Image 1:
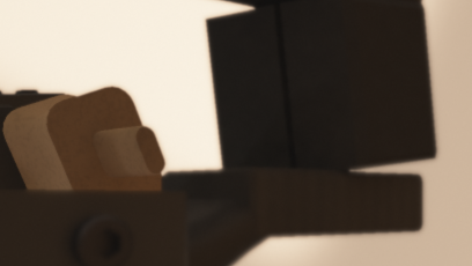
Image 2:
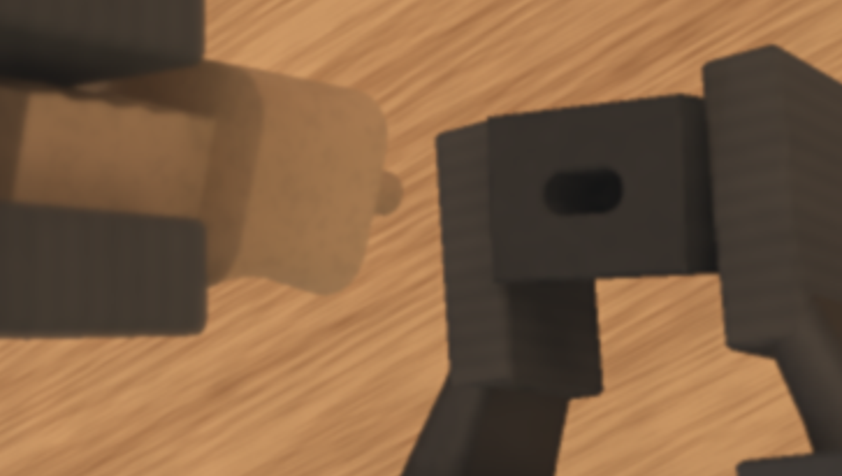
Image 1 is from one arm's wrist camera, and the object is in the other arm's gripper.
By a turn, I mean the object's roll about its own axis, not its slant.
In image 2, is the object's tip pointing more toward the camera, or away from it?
away
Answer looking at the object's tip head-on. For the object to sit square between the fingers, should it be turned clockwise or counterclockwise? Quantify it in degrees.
16 degrees clockwise
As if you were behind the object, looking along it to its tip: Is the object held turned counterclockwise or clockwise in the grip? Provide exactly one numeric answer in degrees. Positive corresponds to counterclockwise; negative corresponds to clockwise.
-16
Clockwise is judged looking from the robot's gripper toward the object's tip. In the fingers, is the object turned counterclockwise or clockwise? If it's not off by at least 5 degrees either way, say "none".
clockwise
